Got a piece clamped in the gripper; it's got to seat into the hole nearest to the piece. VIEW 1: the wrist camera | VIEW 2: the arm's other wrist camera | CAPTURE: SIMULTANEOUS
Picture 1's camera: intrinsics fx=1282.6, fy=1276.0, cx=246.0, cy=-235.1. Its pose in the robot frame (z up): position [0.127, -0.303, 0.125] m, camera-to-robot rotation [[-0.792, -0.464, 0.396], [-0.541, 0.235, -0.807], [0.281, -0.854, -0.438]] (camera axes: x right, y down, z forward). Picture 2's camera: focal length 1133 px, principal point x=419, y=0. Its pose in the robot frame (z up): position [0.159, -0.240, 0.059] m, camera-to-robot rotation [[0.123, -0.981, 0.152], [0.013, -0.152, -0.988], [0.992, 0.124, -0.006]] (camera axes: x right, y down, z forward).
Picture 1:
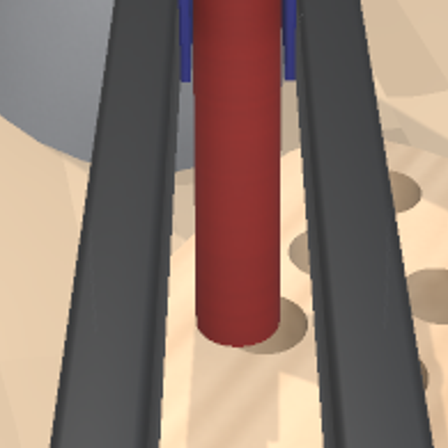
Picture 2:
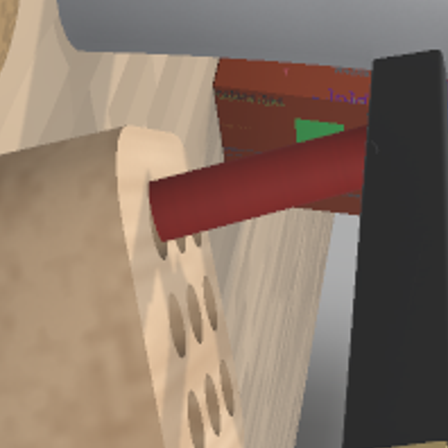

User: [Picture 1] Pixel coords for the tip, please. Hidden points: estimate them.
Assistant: x=237, y=319
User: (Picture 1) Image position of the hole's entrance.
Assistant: x=264, y=323
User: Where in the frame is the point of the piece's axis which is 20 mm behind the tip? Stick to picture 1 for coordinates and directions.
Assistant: x=237, y=123
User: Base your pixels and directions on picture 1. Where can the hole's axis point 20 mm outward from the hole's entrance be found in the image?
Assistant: x=263, y=135
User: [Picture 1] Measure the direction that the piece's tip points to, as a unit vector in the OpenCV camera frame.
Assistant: [0.00, 0.98, 0.21]
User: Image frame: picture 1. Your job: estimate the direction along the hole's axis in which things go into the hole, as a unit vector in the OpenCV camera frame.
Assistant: [0.01, 0.96, 0.27]
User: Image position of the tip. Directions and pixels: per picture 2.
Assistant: x=156, y=211
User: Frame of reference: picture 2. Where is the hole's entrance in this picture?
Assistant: x=158, y=228
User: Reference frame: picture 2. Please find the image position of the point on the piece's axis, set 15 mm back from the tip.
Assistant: x=272, y=181
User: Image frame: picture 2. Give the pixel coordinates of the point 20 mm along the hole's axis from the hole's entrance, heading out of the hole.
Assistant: x=312, y=192
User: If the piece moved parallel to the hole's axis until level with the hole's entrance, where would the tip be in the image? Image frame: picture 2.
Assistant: x=153, y=212
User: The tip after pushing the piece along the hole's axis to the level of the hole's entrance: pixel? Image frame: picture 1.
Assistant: x=237, y=323
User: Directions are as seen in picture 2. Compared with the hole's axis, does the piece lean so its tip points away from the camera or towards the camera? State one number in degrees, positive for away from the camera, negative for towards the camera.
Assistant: -3.6
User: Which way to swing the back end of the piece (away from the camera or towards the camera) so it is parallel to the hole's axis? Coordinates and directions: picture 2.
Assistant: Towards
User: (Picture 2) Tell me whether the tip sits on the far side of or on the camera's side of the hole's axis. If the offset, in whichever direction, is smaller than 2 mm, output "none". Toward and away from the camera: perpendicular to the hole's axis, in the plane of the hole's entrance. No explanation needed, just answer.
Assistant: none
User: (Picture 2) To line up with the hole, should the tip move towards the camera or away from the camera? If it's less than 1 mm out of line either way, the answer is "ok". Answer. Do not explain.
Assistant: Away
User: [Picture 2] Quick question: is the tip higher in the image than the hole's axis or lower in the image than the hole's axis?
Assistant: Higher
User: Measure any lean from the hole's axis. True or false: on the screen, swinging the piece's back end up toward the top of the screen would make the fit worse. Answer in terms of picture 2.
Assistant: True
